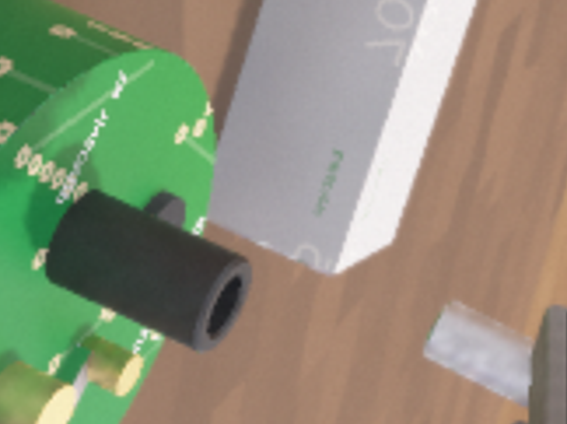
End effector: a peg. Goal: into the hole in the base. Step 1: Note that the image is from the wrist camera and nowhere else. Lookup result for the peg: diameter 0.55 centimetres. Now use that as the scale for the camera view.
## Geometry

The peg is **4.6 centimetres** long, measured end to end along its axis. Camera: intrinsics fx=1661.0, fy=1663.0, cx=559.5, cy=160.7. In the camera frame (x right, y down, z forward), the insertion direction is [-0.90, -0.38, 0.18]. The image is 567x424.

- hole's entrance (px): (226, 306)
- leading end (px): (436, 326)
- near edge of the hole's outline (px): (216, 302)
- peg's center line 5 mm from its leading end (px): (487, 352)
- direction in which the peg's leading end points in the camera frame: [-0.89, -0.43, 0.15]

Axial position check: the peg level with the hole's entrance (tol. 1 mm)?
no
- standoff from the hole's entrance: 17.4 mm
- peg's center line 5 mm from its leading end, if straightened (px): (488, 349)
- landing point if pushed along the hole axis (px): (261, 246)
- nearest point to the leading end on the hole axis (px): (404, 388)

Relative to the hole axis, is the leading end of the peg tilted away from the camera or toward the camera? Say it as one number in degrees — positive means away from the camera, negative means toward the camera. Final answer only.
-3

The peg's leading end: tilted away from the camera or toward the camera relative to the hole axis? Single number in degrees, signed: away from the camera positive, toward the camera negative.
-3

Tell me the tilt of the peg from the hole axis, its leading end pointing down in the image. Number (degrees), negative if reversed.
-3

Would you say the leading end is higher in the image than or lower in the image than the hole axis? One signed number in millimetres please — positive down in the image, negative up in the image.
-6.0

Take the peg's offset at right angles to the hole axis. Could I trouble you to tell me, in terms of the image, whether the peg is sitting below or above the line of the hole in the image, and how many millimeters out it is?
Above, 6.0 mm
